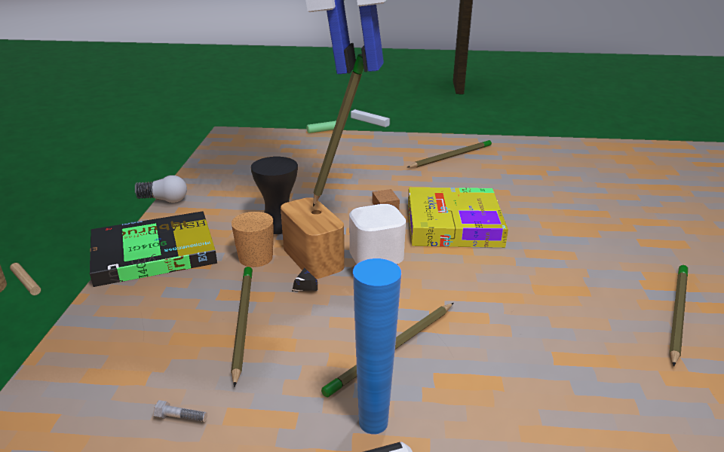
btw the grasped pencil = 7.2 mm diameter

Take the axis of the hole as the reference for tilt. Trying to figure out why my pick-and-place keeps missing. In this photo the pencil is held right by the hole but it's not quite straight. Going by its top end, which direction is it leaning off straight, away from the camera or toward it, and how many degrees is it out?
Toward the camera, 5°
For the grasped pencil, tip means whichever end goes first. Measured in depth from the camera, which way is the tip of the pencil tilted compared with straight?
Away from the camera
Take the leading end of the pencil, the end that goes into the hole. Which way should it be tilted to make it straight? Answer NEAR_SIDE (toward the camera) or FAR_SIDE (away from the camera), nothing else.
NEAR_SIDE
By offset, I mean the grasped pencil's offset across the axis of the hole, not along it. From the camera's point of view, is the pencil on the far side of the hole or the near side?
The near side
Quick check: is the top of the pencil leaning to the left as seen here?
No.
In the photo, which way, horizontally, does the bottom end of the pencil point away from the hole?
Left
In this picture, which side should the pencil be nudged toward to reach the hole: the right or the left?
It should be nudged toward the right.
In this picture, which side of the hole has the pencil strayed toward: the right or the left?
It has strayed toward the left.
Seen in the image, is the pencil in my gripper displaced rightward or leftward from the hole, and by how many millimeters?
Leftward, 2 mm
